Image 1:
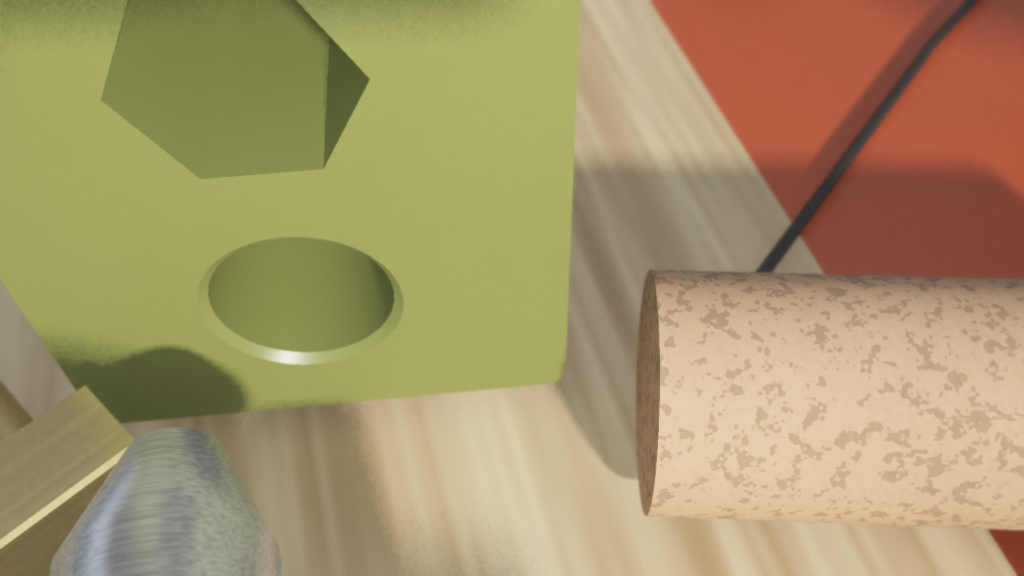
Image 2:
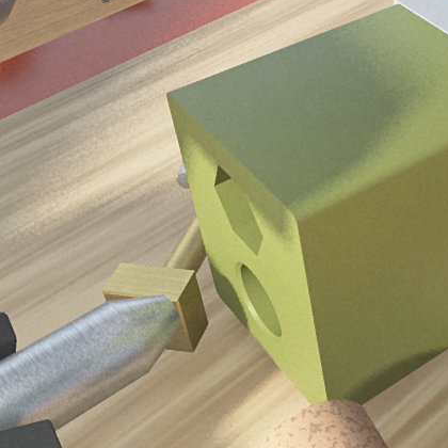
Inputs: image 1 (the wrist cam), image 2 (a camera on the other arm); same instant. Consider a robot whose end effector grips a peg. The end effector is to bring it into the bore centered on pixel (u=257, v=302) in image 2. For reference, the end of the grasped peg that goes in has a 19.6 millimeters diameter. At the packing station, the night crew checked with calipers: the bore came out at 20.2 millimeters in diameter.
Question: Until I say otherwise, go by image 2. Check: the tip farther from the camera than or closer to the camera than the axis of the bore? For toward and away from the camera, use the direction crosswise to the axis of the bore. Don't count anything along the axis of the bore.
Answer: farther
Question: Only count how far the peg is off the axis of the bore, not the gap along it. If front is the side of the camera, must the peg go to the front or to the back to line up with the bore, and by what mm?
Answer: To the front, 8.6 mm.
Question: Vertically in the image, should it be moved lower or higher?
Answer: Lower
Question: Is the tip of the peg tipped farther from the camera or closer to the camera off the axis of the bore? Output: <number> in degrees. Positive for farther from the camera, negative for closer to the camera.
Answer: 3.7
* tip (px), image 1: (175, 453)
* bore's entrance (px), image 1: (302, 305)
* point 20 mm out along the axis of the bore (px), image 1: (293, 466)
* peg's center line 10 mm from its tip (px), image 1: (170, 547)
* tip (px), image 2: (171, 310)
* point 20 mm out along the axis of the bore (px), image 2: (181, 344)
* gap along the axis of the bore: 17.0 mm
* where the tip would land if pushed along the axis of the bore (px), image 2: (234, 277)
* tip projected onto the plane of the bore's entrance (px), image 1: (195, 318)
